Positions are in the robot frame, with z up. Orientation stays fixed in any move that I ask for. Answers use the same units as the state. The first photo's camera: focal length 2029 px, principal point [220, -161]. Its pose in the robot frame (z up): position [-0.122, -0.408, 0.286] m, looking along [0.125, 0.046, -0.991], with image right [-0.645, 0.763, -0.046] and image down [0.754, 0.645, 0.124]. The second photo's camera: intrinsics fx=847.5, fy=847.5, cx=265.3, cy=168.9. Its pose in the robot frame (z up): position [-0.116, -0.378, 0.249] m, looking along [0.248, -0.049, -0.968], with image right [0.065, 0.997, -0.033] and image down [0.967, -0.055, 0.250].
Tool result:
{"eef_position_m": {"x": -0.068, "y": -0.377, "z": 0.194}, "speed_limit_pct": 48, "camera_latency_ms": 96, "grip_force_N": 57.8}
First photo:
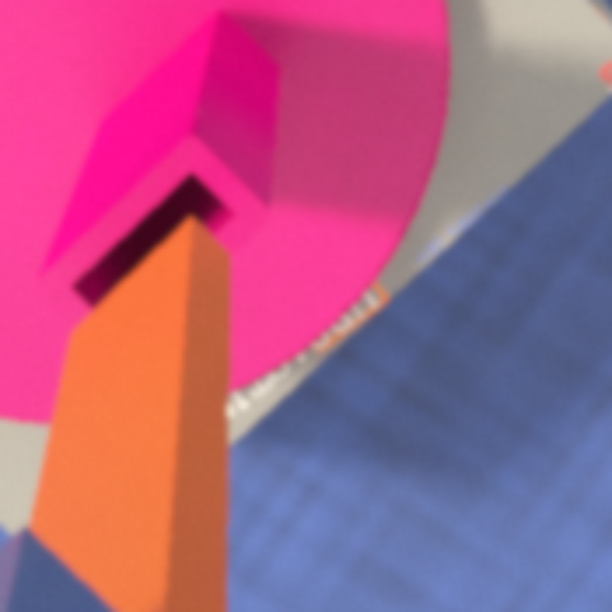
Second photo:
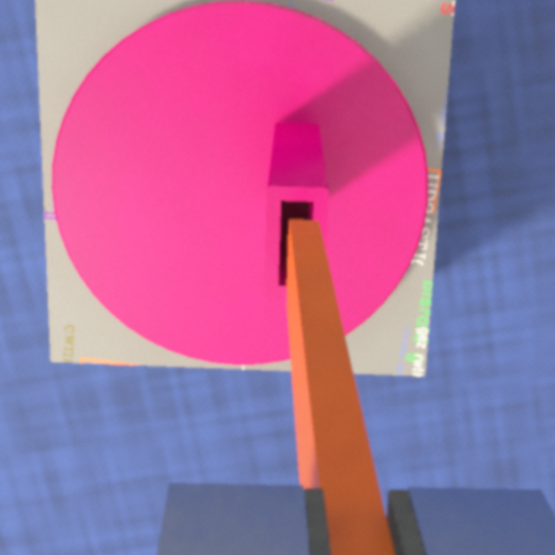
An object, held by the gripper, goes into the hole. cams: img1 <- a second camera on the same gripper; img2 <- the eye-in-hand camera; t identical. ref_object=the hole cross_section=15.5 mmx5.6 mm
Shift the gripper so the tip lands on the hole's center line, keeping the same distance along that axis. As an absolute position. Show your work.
Now at {"x": -0.068, "y": -0.377, "z": 0.194}
Move by {"x": 0.000, "y": -0.001, "z": 0.000}
x: -0.068 + 0.000 = -0.068
y: -0.377 - 0.001 = -0.378
z: 0.194 + 0.000 = 0.194
Answer: {"x": -0.068, "y": -0.378, "z": 0.194}
